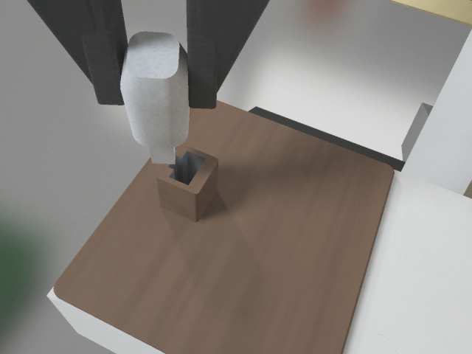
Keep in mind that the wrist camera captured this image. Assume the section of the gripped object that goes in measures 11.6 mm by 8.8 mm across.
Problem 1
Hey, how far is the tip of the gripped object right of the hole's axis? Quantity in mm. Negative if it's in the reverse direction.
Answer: -6
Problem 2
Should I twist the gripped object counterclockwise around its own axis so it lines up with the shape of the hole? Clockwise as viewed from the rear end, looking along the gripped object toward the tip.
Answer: No
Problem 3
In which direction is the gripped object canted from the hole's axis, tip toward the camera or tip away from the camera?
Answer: Away
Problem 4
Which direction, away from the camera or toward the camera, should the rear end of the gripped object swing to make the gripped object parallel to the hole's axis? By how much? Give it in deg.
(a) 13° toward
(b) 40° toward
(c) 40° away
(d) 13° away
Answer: d
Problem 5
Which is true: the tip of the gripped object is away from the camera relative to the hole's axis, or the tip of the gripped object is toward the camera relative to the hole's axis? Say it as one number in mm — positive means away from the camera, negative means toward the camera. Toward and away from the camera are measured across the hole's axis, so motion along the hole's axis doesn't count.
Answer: 1
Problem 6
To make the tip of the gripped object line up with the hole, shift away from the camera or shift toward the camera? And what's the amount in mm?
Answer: Toward, 1 mm
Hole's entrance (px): (187, 167)
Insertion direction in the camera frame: [-0.07, 0.58, 0.81]
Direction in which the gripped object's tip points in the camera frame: [-0.10, 0.38, 0.92]
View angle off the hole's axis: 37°
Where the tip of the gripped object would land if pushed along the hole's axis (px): (167, 166)
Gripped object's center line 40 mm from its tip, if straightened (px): (152, 29)
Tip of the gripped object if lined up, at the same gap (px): (186, 147)
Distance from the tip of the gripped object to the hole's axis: 6 mm
